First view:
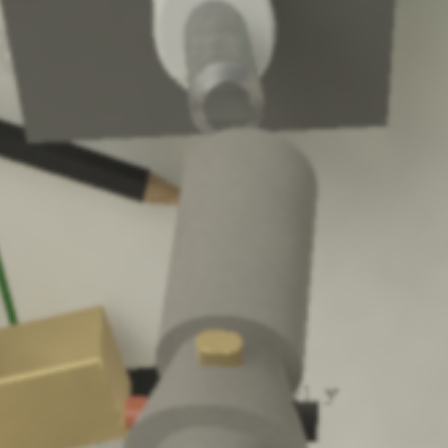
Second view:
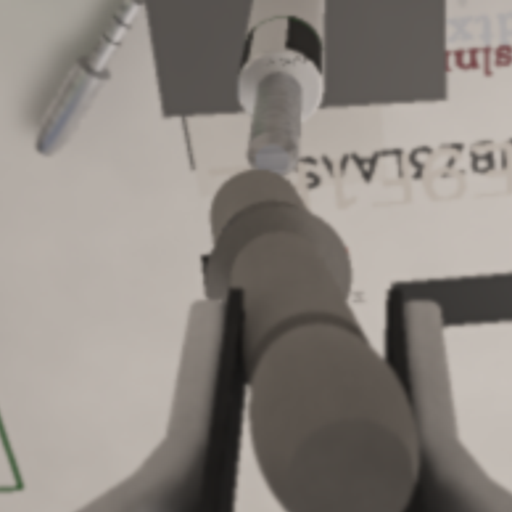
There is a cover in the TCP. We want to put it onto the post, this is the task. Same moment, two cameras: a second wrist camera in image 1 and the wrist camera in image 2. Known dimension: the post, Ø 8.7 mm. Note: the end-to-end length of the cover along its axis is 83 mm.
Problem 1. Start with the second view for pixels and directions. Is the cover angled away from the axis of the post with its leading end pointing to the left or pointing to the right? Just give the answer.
left
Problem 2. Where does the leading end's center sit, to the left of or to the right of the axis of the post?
left
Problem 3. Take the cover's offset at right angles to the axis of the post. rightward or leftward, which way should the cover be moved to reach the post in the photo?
rightward
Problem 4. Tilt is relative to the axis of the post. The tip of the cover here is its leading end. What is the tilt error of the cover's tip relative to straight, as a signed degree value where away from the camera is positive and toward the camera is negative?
+20.3°
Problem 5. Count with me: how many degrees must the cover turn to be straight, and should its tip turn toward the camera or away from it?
20.3 degrees, toward the camera.
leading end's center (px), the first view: (250, 185)
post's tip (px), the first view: (227, 108)
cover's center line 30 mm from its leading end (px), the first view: (222, 425)
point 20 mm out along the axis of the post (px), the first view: (239, 179)
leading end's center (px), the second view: (256, 215)
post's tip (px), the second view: (272, 160)
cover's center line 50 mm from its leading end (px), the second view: (294, 322)
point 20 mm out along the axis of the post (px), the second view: (265, 225)
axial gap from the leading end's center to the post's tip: 1.88 cm
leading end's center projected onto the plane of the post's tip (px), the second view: (264, 154)
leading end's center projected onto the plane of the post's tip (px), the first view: (238, 117)
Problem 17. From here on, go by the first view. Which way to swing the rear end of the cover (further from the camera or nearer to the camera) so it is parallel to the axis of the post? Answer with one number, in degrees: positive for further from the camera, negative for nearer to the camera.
-17.5
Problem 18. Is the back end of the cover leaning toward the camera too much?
No
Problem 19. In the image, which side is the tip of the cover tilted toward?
Right
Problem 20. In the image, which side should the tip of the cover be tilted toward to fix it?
Left
